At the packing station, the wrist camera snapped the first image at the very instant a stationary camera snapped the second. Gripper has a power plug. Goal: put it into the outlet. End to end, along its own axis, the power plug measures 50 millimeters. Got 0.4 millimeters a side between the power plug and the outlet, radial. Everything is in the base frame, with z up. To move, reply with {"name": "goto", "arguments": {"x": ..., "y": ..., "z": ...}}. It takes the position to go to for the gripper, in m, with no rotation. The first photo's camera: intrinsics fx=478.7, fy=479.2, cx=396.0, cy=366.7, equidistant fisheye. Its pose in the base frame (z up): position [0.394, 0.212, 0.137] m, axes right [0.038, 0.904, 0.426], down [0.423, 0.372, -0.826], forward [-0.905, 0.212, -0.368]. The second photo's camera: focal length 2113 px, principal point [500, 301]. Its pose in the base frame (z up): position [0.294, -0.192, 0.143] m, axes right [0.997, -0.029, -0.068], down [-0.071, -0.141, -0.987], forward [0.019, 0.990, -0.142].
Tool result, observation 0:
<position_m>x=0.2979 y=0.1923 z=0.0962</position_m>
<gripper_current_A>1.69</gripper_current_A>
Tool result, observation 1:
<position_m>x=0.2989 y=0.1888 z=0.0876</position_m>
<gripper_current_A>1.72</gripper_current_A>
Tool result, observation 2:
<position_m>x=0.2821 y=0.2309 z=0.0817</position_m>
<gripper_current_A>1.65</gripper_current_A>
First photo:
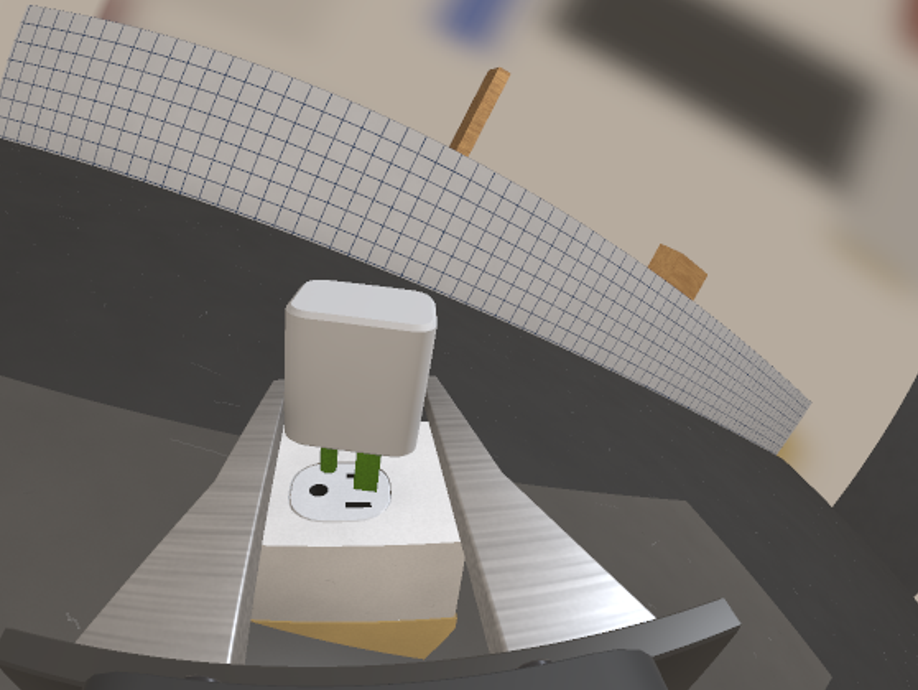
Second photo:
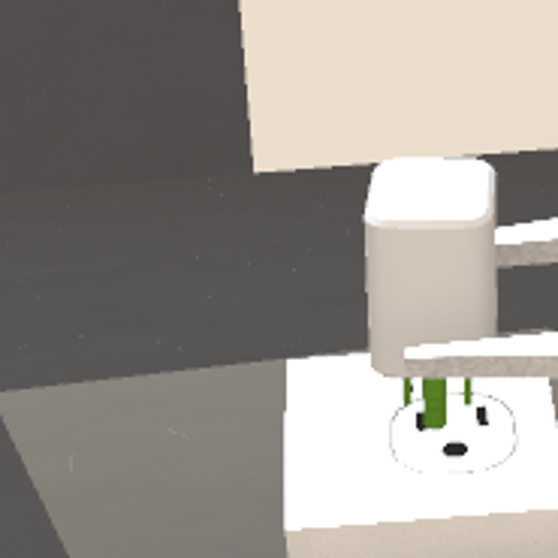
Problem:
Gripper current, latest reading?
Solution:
1.65 A

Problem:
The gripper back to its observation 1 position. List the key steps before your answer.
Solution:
Now at x=0.2821 y=0.2309 z=0.0817
Move by x=0.0168 y=-0.0421 z=0.0059
x: 0.2821 + 0.0168 = 0.2989
y: 0.2309 - 0.0421 = 0.1888
z: 0.0817 + 0.0059 = 0.0876
Answer: {"name": "goto", "arguments": {"x": 0.2989, "y": 0.1888, "z": 0.0876}}

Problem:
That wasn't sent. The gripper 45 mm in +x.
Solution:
{"name": "goto", "arguments": {"x": 0.3271, "y": 0.2309, "z": 0.0817}}
